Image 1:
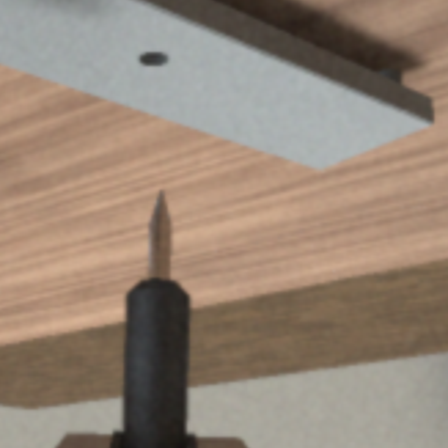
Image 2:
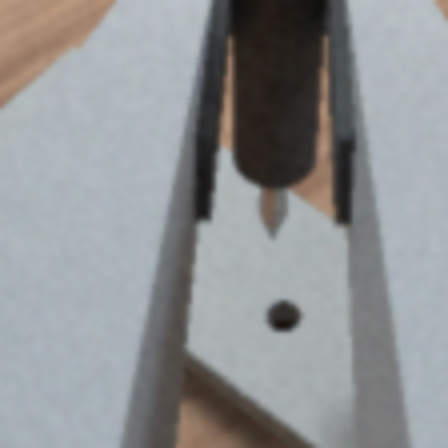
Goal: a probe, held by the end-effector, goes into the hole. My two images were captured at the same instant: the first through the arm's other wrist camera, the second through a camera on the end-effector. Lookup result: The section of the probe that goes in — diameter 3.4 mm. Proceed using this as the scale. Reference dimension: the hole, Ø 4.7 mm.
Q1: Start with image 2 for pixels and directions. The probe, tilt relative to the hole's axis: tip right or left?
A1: left
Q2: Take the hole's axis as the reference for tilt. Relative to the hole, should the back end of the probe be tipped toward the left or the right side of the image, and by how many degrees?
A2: Toward the left side, 3 degrees
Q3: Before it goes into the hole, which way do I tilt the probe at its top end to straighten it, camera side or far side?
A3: Camera side
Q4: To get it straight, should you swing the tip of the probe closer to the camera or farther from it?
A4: farther
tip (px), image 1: (161, 190)
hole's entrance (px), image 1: (153, 59)
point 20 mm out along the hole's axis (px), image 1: (156, 187)
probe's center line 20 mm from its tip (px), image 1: (157, 323)
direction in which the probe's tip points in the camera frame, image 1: [0.03, -1.00, 0.04]
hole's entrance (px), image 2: (283, 316)
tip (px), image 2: (272, 237)
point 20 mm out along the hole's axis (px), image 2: (279, 235)
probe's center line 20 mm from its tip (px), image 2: (275, 131)
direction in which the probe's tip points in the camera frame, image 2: [-0.05, 0.71, 0.70]
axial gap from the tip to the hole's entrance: 21 mm
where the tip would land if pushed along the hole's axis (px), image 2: (277, 322)
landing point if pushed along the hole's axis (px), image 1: (158, 56)
